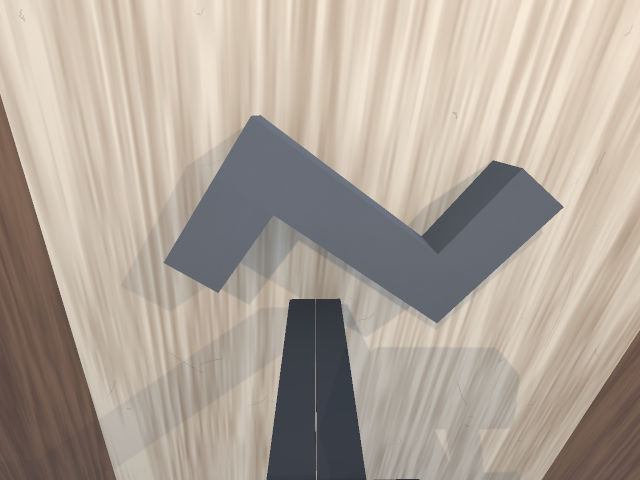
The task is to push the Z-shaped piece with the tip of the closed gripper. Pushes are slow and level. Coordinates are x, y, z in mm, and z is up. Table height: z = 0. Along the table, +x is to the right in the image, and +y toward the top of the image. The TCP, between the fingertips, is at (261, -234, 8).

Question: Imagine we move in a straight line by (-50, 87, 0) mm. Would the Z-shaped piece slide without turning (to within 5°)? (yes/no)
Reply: no
